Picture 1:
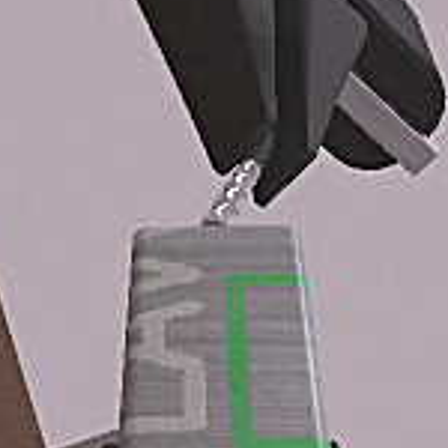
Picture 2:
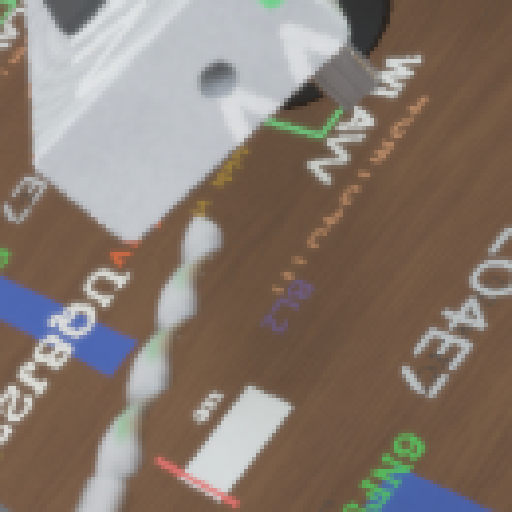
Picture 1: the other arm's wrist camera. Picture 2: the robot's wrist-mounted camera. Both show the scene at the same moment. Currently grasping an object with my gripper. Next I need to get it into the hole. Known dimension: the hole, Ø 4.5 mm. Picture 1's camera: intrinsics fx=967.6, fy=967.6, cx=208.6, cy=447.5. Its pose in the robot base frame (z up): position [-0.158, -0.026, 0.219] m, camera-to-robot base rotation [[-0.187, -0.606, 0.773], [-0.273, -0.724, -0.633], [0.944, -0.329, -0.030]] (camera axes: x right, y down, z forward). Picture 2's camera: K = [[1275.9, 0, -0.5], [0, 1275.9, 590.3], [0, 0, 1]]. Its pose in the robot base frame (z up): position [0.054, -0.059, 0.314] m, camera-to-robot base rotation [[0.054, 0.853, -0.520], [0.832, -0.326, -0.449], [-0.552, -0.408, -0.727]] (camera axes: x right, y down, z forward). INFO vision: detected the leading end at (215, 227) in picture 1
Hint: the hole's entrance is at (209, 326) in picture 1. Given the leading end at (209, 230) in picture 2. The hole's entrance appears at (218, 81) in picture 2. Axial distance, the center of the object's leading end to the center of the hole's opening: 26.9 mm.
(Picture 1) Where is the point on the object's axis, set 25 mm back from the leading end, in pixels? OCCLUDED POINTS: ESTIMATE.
(240, 186)

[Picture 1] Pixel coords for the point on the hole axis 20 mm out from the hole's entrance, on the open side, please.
(207, 225)

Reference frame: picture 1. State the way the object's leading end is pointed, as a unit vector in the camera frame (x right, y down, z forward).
[-0.16, 0.46, -0.87]

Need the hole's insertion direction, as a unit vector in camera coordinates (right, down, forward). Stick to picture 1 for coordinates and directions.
[0.01, 0.72, -0.70]

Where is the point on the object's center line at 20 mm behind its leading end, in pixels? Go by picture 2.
(157, 365)

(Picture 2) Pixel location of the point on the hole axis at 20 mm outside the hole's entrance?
(243, 169)

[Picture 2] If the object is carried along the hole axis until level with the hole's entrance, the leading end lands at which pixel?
(180, 105)

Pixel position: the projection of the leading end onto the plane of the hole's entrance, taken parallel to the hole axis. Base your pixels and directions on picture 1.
(219, 358)

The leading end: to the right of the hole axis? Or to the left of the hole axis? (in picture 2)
Left

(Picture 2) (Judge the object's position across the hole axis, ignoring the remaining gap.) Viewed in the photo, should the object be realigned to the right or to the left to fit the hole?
Right

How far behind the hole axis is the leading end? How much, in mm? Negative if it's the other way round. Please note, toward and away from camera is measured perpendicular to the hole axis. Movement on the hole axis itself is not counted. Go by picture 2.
1.3

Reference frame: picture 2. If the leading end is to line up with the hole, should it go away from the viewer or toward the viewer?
Toward

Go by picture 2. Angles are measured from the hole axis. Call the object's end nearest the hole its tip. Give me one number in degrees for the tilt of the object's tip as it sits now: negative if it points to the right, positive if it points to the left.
-21°

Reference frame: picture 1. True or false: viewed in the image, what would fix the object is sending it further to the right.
False
